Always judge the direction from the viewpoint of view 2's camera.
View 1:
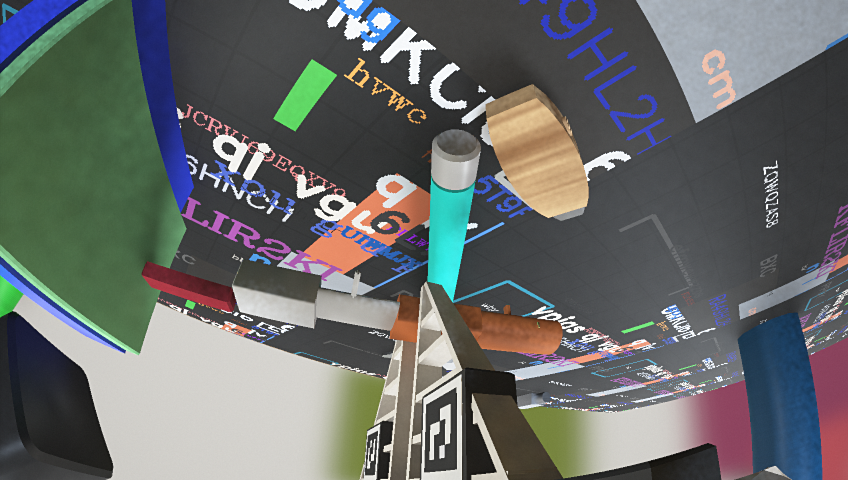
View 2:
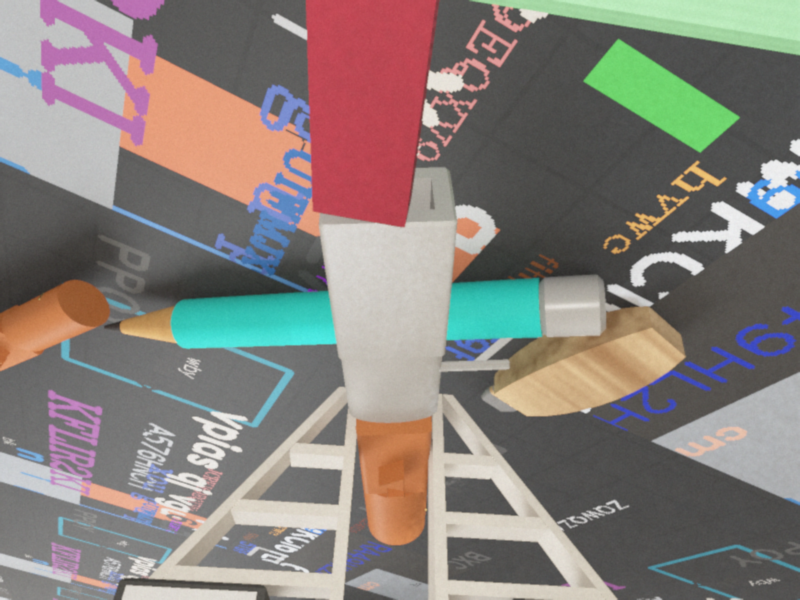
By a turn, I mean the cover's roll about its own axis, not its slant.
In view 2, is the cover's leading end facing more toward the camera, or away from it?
toward
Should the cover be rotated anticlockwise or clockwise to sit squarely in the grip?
clockwise
